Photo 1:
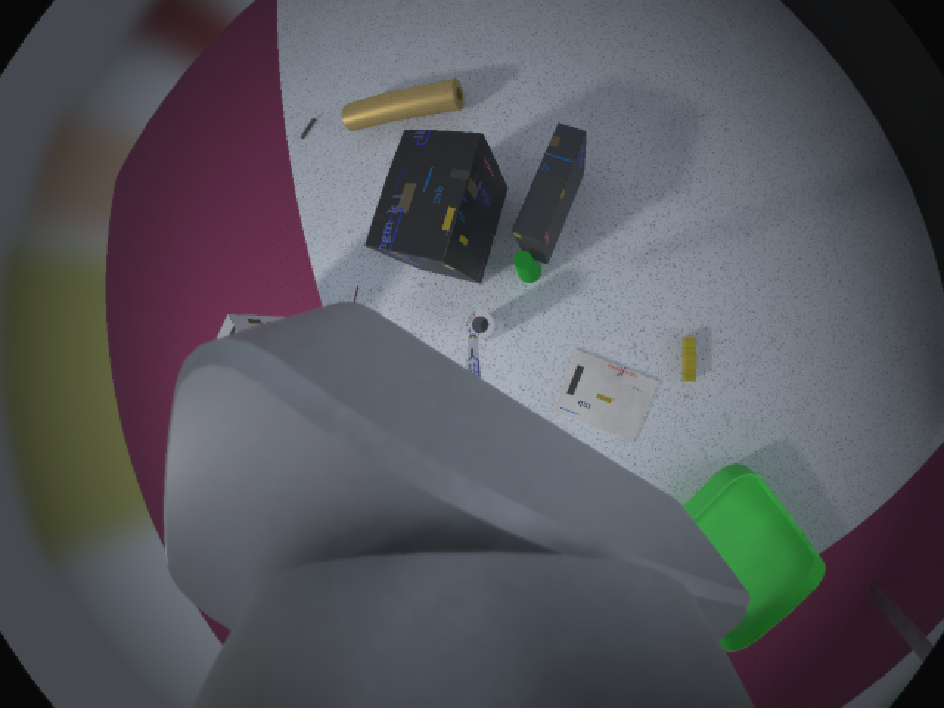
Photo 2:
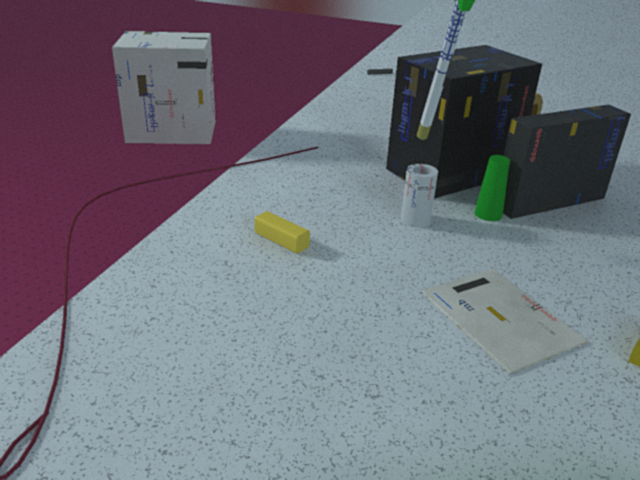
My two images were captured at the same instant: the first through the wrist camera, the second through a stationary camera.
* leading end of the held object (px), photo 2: (421, 136)
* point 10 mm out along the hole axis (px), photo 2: (424, 157)
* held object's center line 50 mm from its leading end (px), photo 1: (473, 356)
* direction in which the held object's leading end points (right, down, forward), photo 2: [-0.10, 0.63, 0.77]
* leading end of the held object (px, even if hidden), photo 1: (472, 338)
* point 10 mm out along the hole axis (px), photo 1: (476, 324)
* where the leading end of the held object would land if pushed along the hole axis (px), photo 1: (483, 338)
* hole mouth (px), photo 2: (422, 170)
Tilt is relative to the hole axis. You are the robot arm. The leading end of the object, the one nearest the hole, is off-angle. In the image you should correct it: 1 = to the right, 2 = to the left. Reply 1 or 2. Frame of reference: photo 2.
1
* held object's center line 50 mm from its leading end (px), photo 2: (440, 74)
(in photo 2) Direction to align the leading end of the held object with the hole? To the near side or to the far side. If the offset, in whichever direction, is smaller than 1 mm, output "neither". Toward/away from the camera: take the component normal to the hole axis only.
far side
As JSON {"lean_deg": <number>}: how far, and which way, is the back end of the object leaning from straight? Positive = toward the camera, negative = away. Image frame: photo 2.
{"lean_deg": 18}
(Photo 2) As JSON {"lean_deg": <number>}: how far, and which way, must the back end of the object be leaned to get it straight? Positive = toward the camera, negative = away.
{"lean_deg": -18}
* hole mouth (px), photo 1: (480, 324)
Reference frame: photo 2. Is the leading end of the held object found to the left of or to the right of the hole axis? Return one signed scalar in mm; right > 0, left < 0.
-3.4
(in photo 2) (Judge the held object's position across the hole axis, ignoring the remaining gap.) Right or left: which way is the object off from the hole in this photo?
It's off to the left.
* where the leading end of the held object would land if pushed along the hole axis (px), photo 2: (416, 175)
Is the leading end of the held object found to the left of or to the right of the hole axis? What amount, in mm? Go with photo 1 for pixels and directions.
right, 2.3 mm
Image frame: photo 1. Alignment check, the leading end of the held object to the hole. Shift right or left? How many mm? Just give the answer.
left, 2.3 mm
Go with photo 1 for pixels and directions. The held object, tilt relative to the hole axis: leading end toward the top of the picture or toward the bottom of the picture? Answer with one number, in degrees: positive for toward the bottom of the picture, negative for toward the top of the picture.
-11
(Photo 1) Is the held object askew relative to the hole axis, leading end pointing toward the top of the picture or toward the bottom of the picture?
up
